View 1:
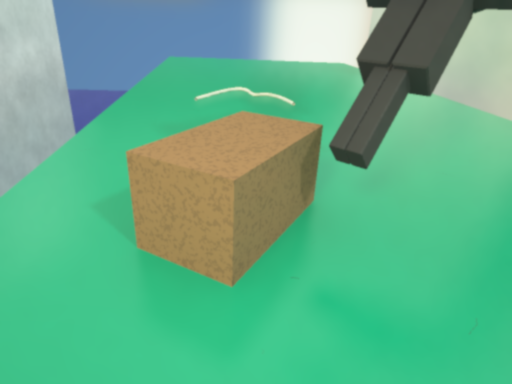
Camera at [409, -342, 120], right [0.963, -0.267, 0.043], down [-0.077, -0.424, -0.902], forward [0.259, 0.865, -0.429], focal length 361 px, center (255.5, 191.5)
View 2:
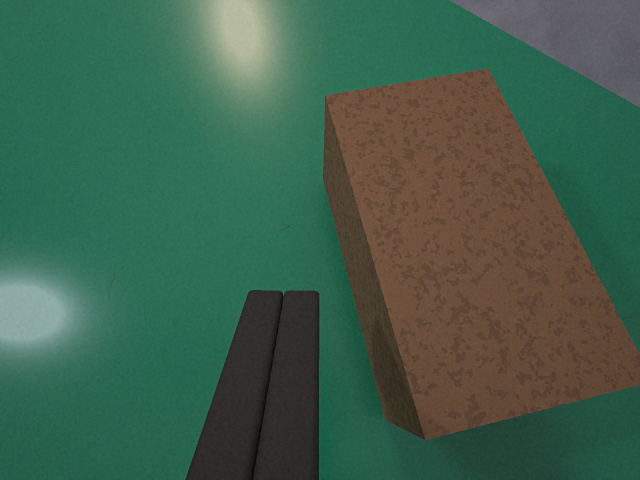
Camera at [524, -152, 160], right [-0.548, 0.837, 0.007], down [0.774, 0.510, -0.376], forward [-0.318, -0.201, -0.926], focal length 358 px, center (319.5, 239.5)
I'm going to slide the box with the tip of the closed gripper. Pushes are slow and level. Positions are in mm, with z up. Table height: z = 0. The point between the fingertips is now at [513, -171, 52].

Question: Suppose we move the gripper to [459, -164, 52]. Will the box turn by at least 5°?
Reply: Yes.

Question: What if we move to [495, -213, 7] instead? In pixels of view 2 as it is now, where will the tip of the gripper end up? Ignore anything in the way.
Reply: [241, 248]

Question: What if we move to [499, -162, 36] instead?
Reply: [333, 303]

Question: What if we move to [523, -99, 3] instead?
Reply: [438, 465]

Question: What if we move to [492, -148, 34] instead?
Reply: [378, 309]

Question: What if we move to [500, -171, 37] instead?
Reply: [310, 290]

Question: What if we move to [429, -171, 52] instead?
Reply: [414, 125]

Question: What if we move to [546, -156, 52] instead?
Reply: [260, 454]
